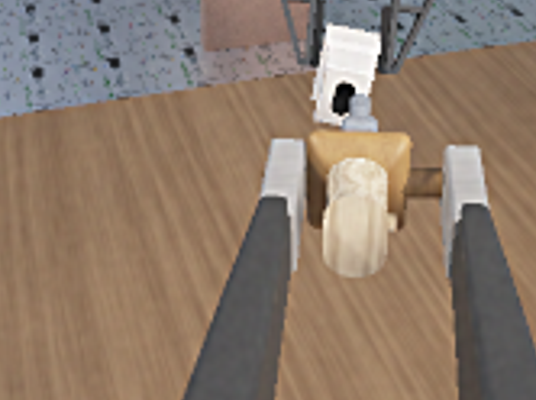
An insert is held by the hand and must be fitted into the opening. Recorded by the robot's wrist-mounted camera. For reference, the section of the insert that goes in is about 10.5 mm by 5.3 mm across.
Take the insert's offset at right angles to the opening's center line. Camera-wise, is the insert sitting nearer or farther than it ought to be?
nearer
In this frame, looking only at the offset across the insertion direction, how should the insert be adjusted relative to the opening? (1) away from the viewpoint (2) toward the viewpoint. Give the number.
1
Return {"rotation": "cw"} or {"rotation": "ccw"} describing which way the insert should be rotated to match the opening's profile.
{"rotation": "cw"}
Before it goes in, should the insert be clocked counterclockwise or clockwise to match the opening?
clockwise
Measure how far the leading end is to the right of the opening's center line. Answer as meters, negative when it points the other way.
0.0047
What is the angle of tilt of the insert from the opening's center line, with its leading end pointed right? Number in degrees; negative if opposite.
0
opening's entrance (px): (343, 98)
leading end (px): (360, 109)
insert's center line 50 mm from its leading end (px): (355, 230)
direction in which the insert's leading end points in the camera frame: [0.04, -0.51, 0.86]
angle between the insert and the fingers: 1°
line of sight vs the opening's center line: 30°
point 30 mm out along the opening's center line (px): (338, 160)
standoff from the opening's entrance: 0.0078 m
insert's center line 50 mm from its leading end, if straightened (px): (354, 229)
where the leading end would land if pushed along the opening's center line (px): (360, 94)
